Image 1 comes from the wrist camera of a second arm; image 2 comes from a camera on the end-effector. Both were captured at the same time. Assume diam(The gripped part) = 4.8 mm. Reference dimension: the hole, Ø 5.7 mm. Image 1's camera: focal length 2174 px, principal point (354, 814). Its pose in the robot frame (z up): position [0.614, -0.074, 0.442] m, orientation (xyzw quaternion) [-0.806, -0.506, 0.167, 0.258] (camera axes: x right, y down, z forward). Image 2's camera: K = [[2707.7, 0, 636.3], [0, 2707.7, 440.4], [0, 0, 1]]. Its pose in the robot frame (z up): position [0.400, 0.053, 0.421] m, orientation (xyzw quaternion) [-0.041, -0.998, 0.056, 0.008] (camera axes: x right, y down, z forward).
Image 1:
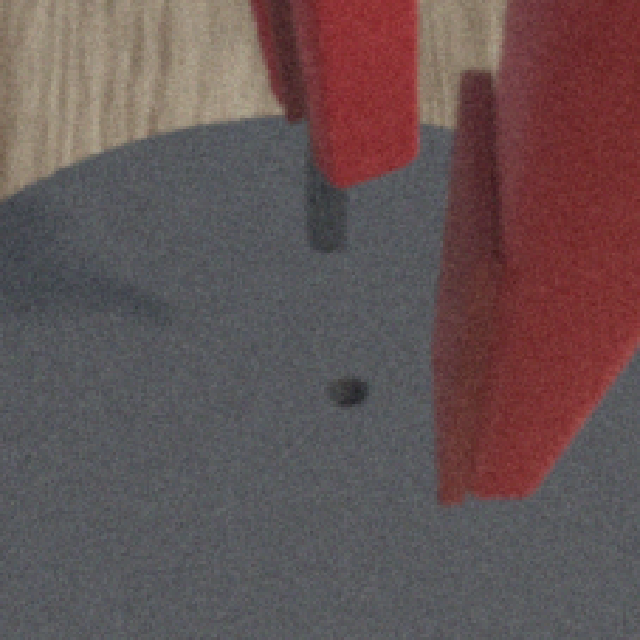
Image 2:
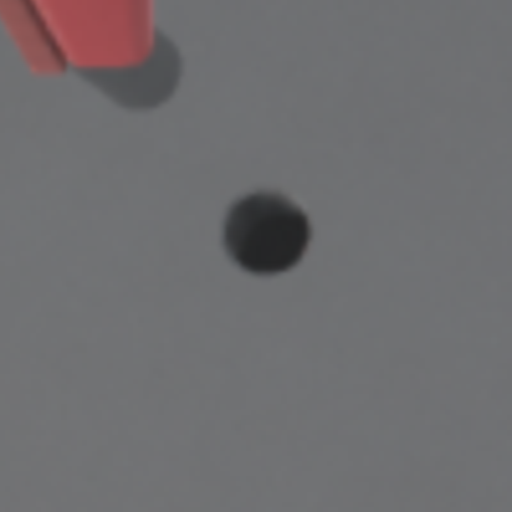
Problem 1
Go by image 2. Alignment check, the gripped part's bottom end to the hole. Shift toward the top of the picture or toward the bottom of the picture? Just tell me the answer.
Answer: Down
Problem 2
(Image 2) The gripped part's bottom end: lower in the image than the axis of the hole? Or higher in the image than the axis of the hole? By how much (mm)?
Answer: 3.6 mm higher
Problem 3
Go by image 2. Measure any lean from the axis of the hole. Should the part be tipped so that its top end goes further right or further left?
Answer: right
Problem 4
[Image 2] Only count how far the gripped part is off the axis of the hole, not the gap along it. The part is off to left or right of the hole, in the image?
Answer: Left
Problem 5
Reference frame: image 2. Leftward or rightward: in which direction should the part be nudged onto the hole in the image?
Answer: Rightward
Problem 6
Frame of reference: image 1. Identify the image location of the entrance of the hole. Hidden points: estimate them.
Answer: (347, 390)
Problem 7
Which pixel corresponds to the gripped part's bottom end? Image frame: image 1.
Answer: (326, 241)
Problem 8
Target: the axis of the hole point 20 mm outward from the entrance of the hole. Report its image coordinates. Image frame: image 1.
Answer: (345, 272)
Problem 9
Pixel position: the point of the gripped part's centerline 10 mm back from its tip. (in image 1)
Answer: (326, 186)
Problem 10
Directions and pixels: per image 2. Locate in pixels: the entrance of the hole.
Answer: (266, 231)
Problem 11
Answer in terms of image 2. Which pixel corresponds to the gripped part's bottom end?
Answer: (145, 73)
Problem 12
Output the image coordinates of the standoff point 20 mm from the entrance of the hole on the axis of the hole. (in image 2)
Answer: (225, 168)
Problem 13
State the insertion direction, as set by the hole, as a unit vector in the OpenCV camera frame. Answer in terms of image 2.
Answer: [-0.01, 0.11, 0.99]
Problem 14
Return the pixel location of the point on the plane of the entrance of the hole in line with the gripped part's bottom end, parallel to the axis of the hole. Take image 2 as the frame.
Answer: (217, 178)
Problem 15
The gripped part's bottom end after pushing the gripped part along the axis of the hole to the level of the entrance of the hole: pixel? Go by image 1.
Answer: (330, 414)
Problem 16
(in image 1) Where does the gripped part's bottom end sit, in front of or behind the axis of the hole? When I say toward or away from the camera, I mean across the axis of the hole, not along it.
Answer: In front
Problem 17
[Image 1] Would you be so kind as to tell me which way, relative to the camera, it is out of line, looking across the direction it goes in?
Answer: Toward the camera
